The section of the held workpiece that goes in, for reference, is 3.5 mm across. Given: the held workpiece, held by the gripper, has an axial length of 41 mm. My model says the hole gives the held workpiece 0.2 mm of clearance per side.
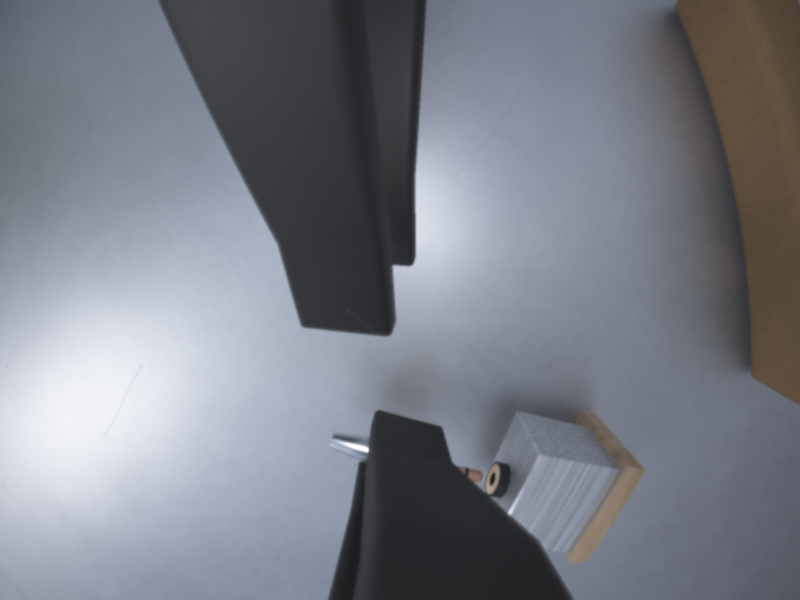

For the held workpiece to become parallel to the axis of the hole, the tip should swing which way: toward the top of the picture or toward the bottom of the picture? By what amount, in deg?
0°

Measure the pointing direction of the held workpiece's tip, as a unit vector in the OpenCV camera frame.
[0.95, 0.29, 0.06]

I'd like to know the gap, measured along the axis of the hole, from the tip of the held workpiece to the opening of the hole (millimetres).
3.6

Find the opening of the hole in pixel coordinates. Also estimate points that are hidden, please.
(492, 479)

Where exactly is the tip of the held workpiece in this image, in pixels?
(480, 477)

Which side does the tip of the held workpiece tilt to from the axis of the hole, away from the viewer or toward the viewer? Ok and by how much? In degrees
0°

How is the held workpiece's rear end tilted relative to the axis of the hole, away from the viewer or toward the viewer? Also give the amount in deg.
0°

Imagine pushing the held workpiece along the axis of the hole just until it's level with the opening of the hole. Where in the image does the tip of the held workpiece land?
(492, 479)

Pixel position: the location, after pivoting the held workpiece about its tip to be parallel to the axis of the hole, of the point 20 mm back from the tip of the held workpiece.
(410, 461)

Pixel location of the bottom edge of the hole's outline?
(491, 485)
